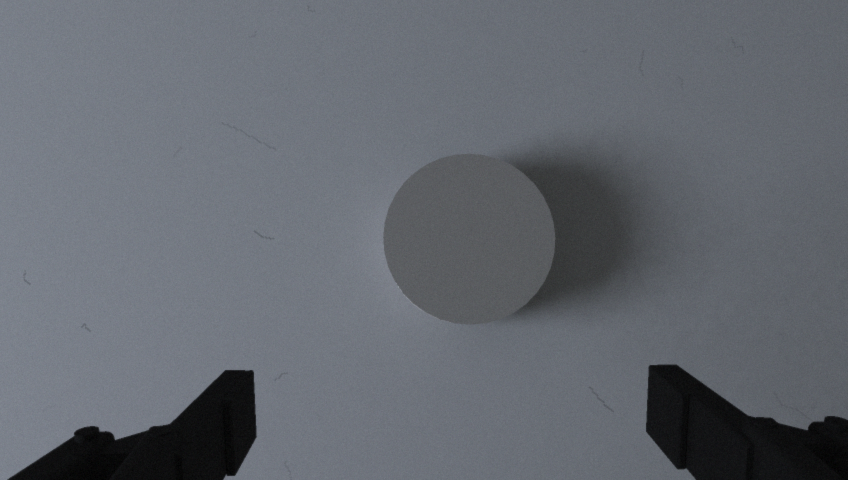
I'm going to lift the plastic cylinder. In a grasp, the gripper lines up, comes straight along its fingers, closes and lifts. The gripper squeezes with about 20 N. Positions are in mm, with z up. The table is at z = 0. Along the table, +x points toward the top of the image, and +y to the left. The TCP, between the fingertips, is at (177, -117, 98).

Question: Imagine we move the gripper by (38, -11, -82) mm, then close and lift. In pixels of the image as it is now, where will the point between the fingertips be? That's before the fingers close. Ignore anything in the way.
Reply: (467, 281)

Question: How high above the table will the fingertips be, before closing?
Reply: 15 mm

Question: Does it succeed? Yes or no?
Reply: Yes
